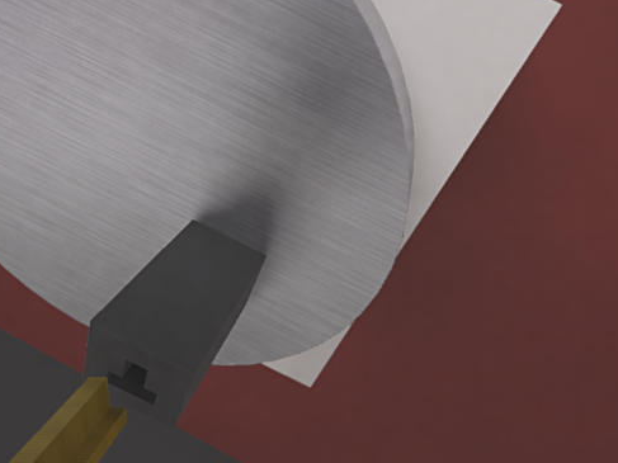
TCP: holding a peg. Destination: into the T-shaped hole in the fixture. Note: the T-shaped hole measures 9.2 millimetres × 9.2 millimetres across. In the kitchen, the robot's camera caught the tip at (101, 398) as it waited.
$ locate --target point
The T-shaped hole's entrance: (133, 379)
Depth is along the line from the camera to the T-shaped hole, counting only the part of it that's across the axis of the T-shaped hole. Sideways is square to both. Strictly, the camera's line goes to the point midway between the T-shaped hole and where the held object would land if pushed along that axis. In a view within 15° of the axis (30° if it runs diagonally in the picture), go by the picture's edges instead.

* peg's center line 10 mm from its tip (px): (53, 455)
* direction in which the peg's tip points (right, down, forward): [0.03, -0.18, 0.98]
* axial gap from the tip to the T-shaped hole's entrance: 3.4 mm
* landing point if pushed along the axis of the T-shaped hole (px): (116, 379)

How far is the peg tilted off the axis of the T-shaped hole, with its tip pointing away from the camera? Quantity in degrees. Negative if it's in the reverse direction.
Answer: 18

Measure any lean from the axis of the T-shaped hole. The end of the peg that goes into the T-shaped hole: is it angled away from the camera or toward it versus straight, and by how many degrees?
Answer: Away from the camera, 18°

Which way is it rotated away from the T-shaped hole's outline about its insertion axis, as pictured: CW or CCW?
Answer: CCW

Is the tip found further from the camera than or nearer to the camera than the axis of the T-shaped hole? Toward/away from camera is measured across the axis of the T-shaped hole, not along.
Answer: further

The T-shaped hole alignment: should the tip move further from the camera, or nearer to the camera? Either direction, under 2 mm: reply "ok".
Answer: nearer
